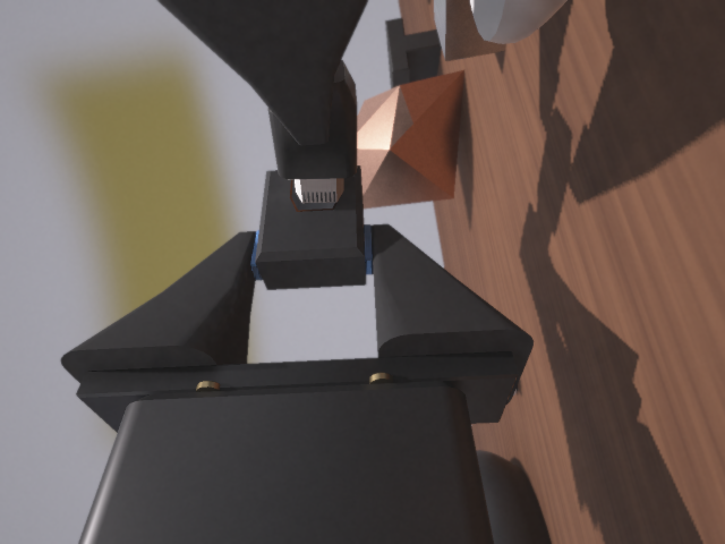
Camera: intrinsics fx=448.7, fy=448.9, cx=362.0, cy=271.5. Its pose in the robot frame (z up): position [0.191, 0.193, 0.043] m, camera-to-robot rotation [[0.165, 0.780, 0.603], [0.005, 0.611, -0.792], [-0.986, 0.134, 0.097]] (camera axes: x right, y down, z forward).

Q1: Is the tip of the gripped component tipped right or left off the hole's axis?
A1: Left
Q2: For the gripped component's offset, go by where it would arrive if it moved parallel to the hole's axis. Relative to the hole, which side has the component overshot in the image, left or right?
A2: Right
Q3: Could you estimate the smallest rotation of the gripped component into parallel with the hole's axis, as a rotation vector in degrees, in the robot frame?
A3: [2, 4, -7]
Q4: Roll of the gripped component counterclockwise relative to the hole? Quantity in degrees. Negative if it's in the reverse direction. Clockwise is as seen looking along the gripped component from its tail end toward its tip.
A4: 2
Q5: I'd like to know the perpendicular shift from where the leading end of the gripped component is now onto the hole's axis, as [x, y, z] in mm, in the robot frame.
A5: [-0.3, -0.4, 1.4]
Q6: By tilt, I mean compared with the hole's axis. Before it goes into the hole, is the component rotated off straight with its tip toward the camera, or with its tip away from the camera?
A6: It's rotated with its tip toward the camera.
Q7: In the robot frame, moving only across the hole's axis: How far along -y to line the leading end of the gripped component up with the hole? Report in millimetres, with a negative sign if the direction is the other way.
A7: 0.4
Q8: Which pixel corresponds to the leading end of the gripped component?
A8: [320, 189]
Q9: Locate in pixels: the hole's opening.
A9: [315, 192]
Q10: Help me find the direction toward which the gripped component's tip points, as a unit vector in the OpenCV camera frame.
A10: [-0.01, 0.65, 0.76]
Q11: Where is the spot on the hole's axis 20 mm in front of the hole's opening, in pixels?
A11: [304, 136]
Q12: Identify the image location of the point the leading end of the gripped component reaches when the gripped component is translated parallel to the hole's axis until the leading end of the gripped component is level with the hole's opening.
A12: [320, 193]
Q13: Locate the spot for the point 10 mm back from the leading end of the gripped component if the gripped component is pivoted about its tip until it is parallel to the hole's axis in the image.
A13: [315, 162]
